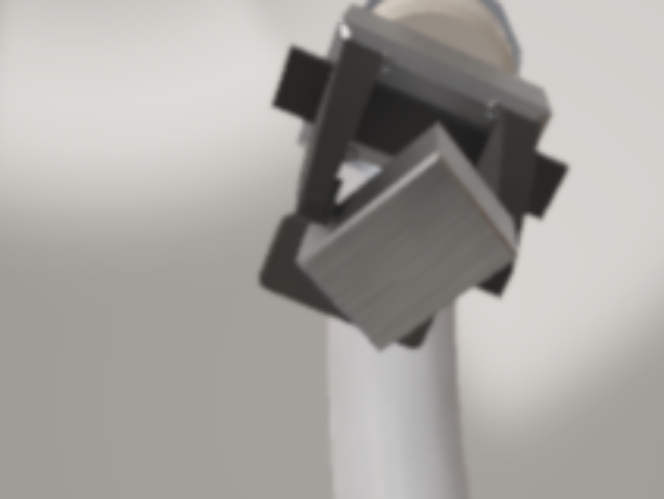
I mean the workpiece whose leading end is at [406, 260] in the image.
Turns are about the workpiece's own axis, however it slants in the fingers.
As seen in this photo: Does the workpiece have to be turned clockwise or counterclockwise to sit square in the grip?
Counterclockwise
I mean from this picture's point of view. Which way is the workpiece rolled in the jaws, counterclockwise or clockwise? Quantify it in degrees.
Clockwise, 29°
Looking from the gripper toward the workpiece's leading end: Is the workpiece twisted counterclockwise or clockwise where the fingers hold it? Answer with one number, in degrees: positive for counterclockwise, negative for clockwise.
29
